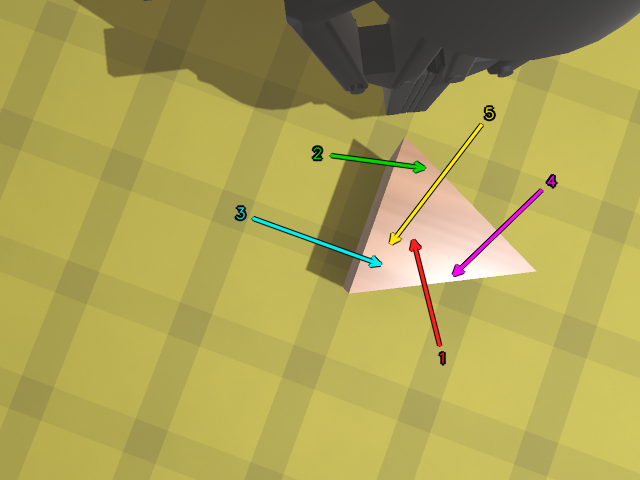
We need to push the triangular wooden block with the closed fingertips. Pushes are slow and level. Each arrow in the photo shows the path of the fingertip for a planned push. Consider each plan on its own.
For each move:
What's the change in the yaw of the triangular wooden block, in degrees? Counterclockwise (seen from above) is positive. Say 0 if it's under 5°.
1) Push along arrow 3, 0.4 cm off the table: 33
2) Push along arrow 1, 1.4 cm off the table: 0
